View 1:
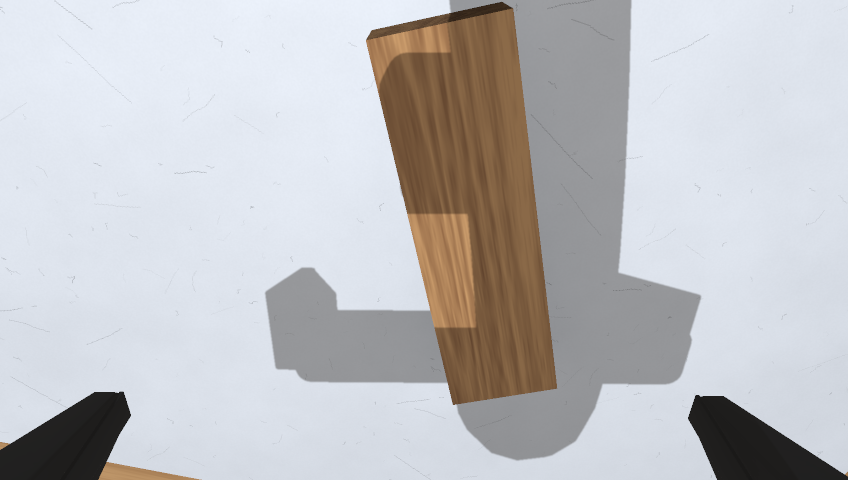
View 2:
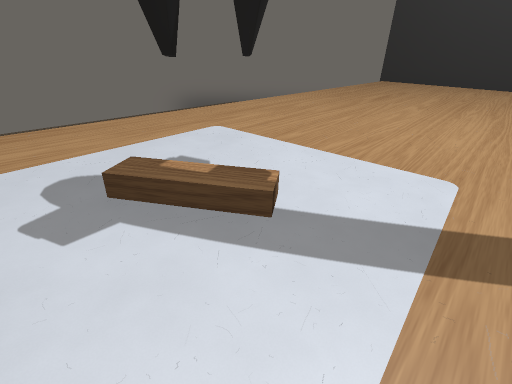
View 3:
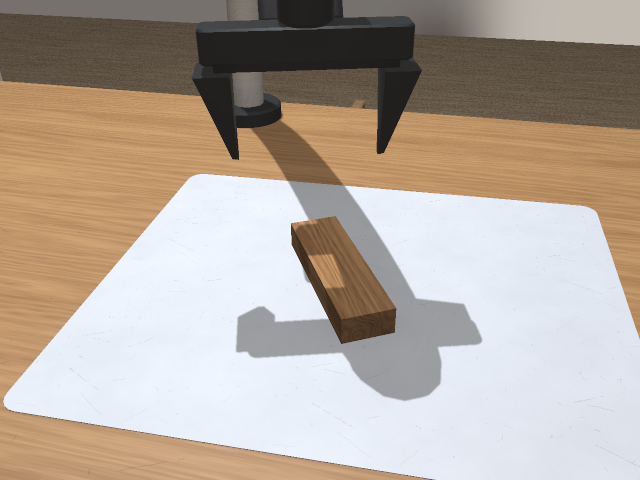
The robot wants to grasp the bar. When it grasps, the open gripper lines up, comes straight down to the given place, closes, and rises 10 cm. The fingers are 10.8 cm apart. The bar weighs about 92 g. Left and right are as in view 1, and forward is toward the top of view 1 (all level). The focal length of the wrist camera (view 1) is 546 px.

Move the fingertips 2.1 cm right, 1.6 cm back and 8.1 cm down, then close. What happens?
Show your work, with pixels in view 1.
Open fingertips: (316, 261) and (636, 265)
Their height above the table: 3.5 cm
Way in: clear.
Between the pads: nothing. They close 1.1 cm short of it.
Answer: The fingers miss it, and close on air.

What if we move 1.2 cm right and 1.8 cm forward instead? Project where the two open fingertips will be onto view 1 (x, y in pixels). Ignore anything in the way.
(169, 324) and (780, 329)

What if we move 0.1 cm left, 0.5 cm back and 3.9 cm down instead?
(200, 306) and (618, 310)

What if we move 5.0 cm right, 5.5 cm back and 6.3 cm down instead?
(405, 385) and (719, 387)

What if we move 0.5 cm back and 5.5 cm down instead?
(225, 275) and (603, 279)
